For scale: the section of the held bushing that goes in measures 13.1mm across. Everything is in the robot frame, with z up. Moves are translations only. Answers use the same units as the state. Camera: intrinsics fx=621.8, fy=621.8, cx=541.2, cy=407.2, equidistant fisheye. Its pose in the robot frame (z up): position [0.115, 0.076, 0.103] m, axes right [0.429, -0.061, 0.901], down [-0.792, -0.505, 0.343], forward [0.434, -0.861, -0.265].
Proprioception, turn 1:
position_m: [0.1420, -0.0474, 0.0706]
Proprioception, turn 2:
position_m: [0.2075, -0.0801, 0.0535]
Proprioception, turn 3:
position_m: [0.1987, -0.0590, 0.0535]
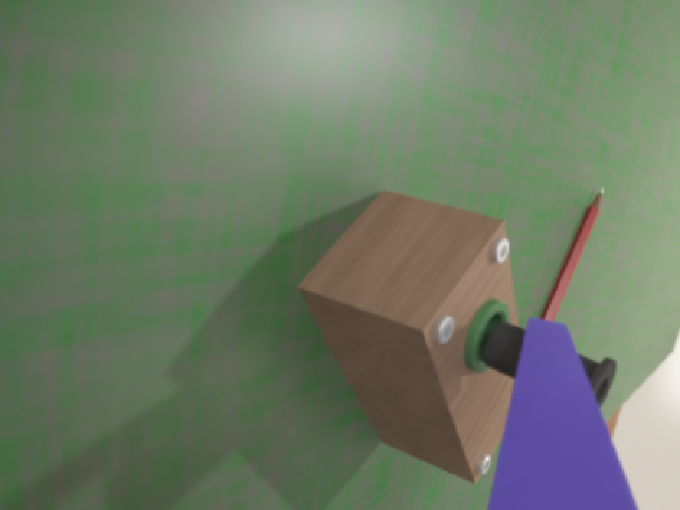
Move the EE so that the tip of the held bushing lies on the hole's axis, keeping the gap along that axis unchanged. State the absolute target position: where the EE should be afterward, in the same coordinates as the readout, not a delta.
[0.1997, -0.0584, 0.0535]

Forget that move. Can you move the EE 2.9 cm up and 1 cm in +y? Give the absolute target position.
[0.1987, -0.0490, 0.0825]
